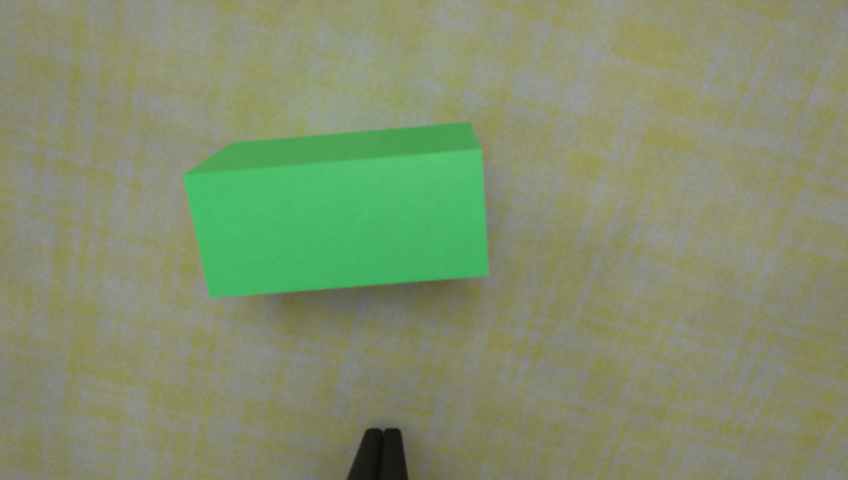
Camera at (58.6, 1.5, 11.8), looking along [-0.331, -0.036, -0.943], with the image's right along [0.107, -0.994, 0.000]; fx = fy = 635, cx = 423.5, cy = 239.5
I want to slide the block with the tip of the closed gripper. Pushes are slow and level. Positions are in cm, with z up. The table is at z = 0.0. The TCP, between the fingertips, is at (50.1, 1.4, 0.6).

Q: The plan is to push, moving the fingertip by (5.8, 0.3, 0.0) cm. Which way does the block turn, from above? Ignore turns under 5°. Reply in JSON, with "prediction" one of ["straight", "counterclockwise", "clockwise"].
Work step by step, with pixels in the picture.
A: The push goes from (384, 442) to (395, 172).
In the picture, it goes mostly up.
The center of mass is at (349, 203). Projected to the push's height, it's at (353, 193).
The push's line passes right of the center of mass.
Pushing up, right of the center of mass, turns it counterclockwise.
Answer: {"prediction": "counterclockwise"}

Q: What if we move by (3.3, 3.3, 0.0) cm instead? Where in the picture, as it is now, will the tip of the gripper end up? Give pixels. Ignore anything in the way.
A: (225, 285)

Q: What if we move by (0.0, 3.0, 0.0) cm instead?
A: (243, 430)
